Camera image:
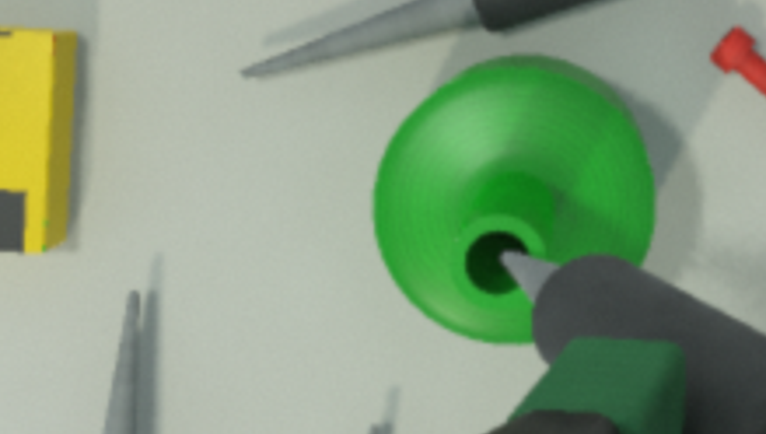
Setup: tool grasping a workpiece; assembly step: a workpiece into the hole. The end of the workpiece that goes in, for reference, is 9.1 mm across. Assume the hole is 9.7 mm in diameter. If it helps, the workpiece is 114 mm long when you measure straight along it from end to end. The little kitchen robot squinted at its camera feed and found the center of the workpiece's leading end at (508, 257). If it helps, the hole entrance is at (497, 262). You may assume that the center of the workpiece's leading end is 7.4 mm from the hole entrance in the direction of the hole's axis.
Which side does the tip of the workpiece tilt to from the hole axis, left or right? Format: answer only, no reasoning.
Left
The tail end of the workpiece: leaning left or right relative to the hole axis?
Right
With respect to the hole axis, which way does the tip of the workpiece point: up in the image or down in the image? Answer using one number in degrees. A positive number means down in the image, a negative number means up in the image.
2
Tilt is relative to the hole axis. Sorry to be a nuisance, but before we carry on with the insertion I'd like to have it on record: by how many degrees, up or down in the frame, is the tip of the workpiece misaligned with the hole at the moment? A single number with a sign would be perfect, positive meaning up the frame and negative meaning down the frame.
-2°
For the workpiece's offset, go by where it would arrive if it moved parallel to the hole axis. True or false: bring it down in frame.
True
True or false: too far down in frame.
False
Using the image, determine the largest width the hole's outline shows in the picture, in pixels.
67 px
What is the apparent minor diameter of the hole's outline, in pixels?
65 px
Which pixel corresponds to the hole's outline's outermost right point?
(531, 261)
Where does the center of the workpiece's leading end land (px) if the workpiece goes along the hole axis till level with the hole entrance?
(511, 248)
